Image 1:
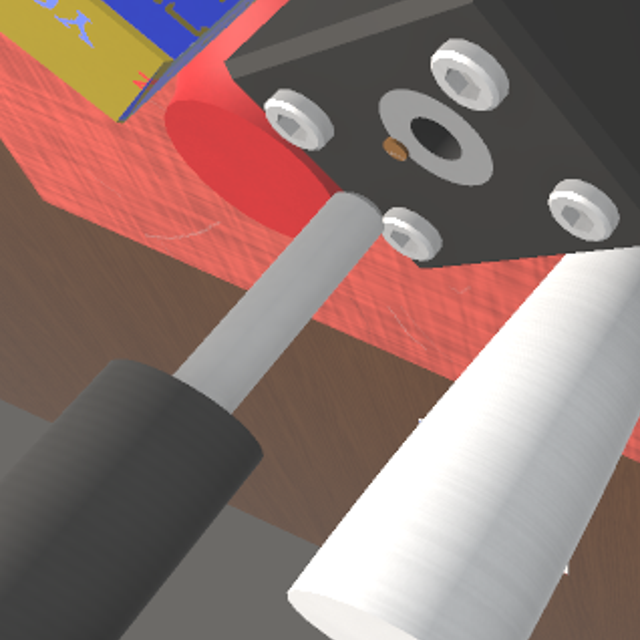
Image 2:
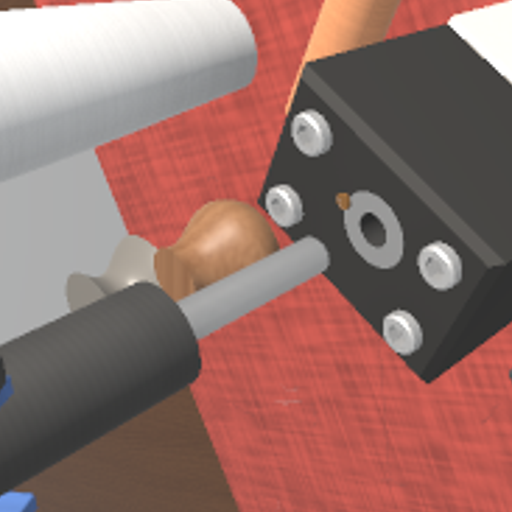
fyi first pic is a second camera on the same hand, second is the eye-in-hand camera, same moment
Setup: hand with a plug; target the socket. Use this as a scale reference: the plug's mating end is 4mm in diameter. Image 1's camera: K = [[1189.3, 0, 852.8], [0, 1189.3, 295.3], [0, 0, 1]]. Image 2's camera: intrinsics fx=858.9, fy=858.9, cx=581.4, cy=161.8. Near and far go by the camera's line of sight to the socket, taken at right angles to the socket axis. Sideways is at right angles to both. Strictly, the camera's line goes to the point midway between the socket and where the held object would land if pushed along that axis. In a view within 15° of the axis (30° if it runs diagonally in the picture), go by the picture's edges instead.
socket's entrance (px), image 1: [436, 138]
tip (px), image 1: [363, 207]
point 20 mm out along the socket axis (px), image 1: [258, 348]
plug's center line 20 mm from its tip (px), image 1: [163, 439]
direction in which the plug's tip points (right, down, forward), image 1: [0.36, -0.73, 0.58]
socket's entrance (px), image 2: [373, 230]
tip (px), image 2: [319, 252]
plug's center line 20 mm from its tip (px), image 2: [142, 344]
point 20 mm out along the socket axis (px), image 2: [217, 309]
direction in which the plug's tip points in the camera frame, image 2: [0.53, -0.32, 0.79]
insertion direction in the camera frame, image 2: [0.55, -0.31, 0.78]
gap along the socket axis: 0.0078 m
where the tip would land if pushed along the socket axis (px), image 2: [373, 224]
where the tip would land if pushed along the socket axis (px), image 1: [428, 132]
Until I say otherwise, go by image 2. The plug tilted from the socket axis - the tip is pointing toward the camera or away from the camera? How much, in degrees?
1.0° away
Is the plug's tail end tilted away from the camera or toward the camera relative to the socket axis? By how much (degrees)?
1.0° toward
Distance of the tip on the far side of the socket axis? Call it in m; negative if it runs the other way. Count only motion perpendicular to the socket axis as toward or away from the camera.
-0.0005
